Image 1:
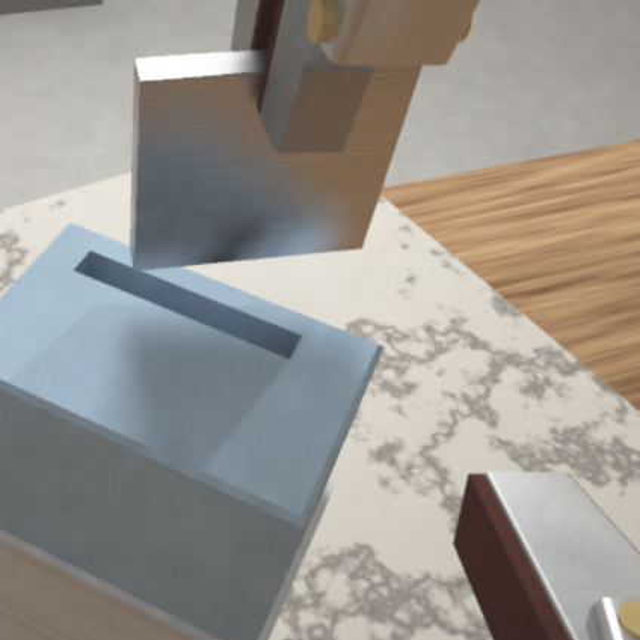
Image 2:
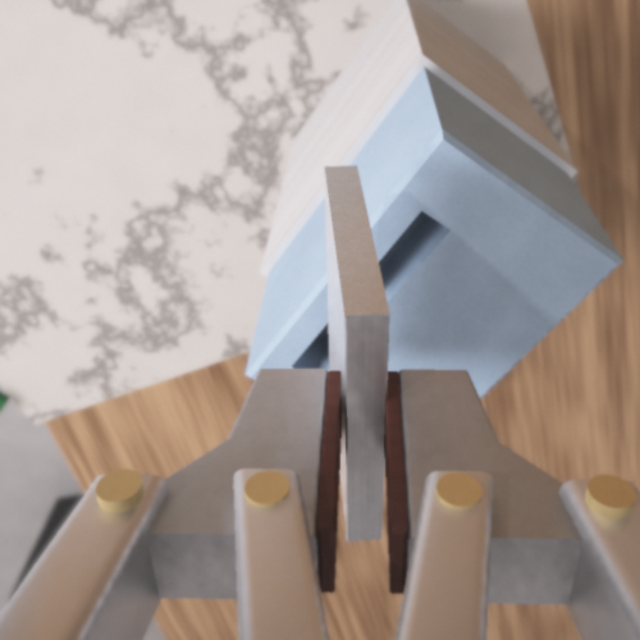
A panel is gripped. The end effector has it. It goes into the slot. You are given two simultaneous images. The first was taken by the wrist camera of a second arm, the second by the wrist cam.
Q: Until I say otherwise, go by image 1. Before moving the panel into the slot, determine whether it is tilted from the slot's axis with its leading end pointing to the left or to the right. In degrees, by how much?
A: Right, 2.2 deg
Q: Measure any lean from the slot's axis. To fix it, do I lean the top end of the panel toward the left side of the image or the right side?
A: Right side
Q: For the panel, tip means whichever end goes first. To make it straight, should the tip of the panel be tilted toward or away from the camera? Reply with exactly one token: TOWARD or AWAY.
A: TOWARD
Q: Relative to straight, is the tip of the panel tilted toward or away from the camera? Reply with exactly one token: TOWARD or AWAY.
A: AWAY
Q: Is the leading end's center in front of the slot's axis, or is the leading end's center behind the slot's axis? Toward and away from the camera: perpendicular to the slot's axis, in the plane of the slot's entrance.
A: Behind
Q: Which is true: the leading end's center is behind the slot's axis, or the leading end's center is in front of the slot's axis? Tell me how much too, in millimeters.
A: Behind, 7.7 mm
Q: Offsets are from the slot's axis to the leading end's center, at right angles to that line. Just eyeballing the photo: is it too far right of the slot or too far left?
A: It's too far right.
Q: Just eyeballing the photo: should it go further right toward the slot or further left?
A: It should go further left.
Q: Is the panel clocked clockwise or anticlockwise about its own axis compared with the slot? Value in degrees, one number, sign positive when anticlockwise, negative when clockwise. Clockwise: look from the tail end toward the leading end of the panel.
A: 35.7
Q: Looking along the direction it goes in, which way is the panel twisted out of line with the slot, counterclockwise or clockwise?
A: It's twisted 35.7° counterclockwise out of line.
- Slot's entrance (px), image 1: (185, 302)
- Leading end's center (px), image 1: (246, 250)
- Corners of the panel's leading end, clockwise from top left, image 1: (129, 250), (353, 228), (361, 249), (133, 272)
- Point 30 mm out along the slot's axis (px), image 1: (209, 161)
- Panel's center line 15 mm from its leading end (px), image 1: (257, 186)
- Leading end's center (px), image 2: (341, 273)
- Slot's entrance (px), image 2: (366, 302)
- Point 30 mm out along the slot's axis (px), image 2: (366, 404)
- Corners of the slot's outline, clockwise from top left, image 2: (421, 210), (450, 230), (318, 382), (291, 366)
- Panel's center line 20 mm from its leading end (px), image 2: (352, 347)
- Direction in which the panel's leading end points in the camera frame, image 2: [-0.08, -0.56, 0.82]
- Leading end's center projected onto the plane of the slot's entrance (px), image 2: (343, 251)
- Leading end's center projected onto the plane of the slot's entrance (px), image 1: (238, 283)
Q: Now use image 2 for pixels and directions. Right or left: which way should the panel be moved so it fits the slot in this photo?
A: right
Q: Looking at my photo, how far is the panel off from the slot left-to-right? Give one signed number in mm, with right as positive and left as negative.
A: -4.5 mm
